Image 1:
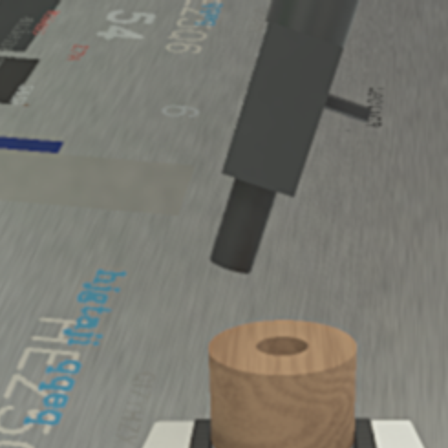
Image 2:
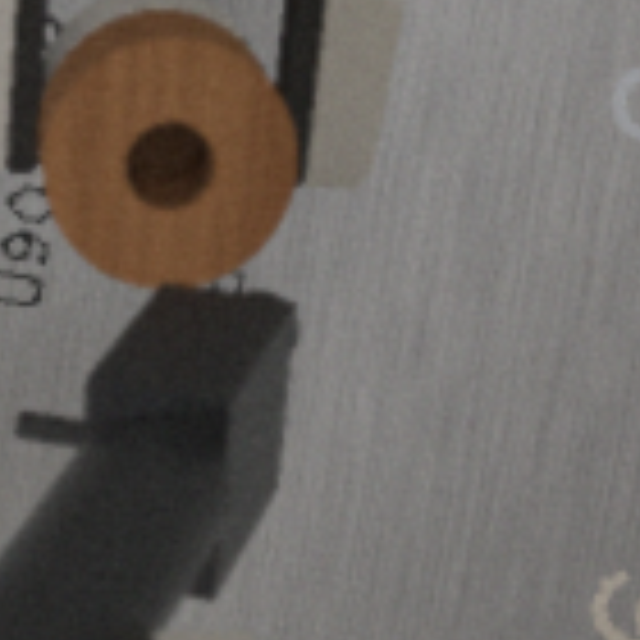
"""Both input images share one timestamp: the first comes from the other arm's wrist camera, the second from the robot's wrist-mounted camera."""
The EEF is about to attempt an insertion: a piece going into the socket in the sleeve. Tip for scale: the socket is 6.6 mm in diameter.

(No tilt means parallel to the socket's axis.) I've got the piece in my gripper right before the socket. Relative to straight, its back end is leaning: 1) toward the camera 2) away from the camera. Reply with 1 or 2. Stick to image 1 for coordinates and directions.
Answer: 2
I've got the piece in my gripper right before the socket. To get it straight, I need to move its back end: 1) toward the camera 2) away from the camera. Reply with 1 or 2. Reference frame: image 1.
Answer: 1
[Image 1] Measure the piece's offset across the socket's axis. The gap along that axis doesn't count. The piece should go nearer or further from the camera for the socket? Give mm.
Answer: Nearer, 9.9 mm.
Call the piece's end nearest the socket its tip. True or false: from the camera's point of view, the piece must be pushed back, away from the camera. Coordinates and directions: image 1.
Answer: False
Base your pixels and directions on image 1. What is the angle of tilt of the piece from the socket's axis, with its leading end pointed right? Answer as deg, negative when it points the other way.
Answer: -19
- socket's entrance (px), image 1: (282, 345)
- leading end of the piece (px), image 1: (229, 266)
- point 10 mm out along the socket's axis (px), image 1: (282, 268)
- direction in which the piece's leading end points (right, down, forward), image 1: [-0.31, 0.89, 0.32]
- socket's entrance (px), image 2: (170, 166)
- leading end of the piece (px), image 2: (261, 326)
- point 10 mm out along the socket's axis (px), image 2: (180, 197)
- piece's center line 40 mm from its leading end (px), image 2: (105, 559)
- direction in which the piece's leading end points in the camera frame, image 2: [0.33, -0.44, 0.83]
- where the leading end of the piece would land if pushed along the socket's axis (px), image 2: (250, 299)
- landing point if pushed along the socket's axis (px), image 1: (231, 319)
